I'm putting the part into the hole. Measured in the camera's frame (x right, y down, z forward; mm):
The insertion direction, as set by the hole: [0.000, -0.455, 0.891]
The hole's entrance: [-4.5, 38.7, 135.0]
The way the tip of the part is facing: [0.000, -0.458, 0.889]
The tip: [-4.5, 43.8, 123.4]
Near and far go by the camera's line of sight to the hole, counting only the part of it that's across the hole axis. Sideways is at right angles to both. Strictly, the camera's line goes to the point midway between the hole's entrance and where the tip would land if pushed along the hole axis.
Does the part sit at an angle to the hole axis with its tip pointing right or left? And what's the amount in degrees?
0°
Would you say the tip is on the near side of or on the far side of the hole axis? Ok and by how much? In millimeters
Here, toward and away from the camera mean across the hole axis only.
0.7 mm to the near side
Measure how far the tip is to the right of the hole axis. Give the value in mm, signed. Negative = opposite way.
0.0
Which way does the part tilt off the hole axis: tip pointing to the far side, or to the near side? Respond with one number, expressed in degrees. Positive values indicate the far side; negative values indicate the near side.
0
